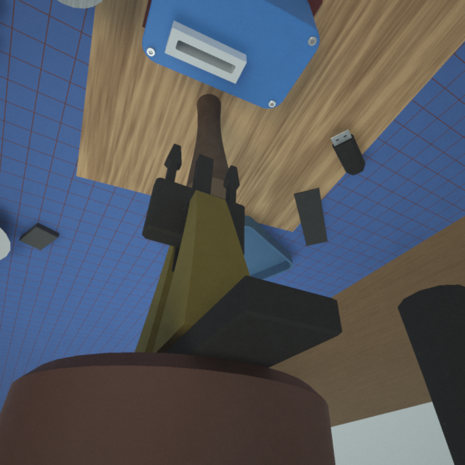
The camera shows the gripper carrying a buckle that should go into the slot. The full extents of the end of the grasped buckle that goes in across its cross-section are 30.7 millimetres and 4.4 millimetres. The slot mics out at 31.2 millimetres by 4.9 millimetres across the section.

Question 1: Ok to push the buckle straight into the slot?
Not yet. Swing the buckle's back end 3 degrees to the right, pivoting on its leading end. Move the buckle 2 mm to the left and 6 mm toward the viewer. Then slide it straight in.
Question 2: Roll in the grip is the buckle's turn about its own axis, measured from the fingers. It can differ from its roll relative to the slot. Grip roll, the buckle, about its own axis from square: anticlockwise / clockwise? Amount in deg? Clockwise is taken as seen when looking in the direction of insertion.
0 degrees
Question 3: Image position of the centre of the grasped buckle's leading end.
x=204, y=159
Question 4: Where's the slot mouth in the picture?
x=206, y=57
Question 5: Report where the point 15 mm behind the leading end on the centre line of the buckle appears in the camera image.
x=201, y=185
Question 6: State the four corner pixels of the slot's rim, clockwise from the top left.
x=178, y=39, x=236, y=66, x=232, y=74, x=175, y=48
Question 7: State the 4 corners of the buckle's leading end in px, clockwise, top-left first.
x=174, y=143, x=237, y=167, x=233, y=174, x=170, y=151
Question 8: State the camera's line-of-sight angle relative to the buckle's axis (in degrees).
42 degrees
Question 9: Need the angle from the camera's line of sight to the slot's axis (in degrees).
28 degrees
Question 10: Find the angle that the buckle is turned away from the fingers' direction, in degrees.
0 degrees
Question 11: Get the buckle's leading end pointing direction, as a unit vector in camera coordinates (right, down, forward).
[0.03, -0.80, 0.60]
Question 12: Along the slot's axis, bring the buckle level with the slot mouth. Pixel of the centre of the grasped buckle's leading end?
x=209, y=69
